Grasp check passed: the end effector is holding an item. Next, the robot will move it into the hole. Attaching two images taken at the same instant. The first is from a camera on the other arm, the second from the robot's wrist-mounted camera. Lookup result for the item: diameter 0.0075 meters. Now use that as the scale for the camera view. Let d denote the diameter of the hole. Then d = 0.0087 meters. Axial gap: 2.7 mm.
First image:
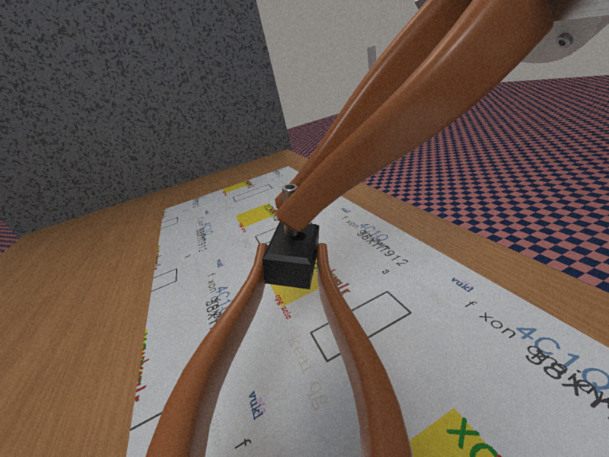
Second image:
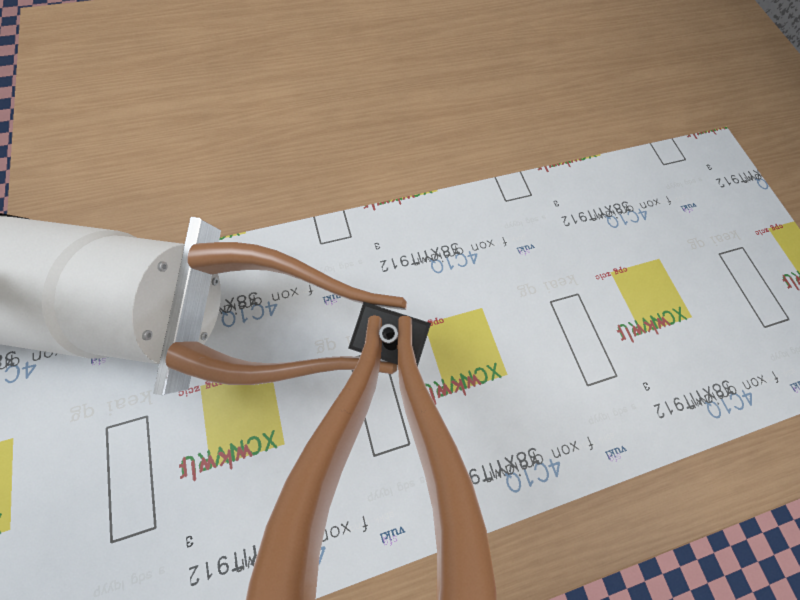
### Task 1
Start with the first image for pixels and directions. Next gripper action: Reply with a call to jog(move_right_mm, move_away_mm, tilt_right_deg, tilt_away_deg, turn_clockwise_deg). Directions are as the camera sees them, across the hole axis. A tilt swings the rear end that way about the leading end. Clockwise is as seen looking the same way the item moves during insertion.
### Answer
jog(3.7, 0.3, 0, 0, 0)
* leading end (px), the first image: (291, 232)
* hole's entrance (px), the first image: (297, 236)
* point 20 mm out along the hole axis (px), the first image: (297, 203)
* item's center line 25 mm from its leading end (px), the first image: (289, 189)
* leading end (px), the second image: (391, 333)
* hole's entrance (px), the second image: (391, 341)
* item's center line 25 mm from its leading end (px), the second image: (388, 333)
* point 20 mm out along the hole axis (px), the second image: (389, 342)
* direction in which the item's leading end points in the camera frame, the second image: [0.02, 0.10, 0.99]
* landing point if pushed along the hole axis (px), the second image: (391, 333)
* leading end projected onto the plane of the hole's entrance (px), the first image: (291, 236)
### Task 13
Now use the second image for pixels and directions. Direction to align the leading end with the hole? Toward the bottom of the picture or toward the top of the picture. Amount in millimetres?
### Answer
down, 4 mm
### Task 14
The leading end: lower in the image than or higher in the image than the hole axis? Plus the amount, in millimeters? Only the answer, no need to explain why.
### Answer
higher, 4 mm
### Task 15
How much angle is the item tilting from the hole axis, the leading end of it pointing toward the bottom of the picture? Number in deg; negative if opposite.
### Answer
0
